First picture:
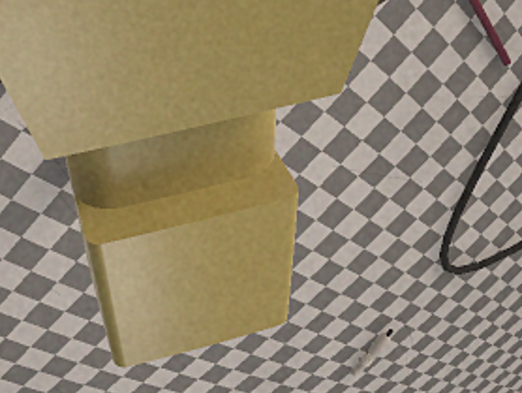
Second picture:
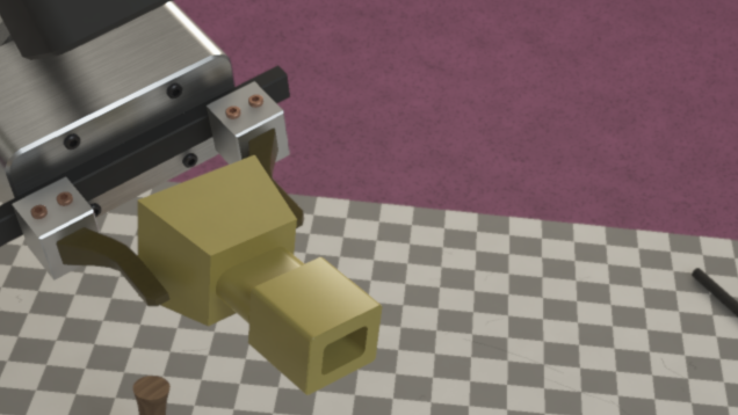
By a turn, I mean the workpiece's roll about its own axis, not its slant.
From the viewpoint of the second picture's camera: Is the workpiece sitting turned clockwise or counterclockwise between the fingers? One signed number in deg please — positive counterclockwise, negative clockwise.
-14

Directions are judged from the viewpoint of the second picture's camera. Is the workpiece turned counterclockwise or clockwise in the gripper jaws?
Clockwise

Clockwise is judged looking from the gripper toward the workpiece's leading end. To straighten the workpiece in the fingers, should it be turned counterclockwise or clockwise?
Clockwise
